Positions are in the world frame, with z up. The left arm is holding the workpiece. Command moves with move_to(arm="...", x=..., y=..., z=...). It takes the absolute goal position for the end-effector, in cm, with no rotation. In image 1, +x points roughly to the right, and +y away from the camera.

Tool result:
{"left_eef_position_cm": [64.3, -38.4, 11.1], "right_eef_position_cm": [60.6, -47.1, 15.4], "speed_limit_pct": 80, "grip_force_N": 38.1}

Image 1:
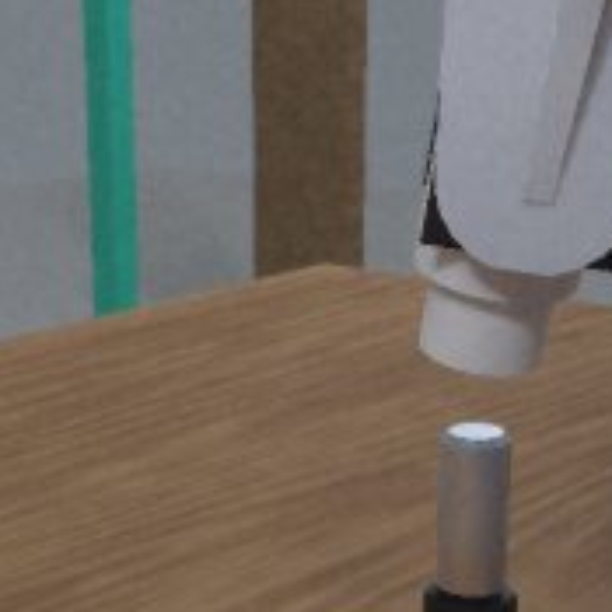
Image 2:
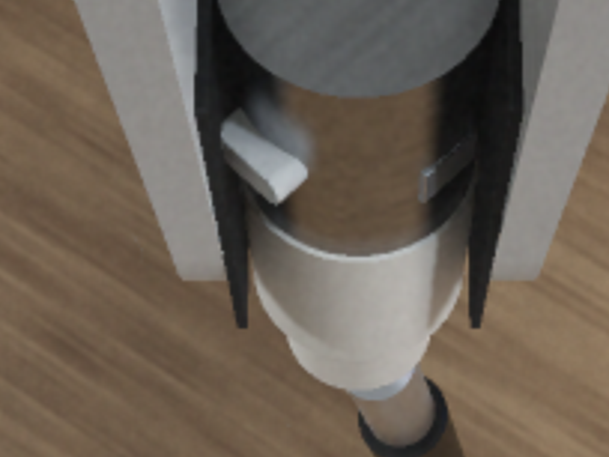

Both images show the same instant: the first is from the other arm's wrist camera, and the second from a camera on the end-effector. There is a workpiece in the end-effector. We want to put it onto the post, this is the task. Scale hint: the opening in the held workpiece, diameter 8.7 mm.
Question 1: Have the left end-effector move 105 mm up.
move_to(arm="left", x=64.3, y=-38.4, z=21.6)
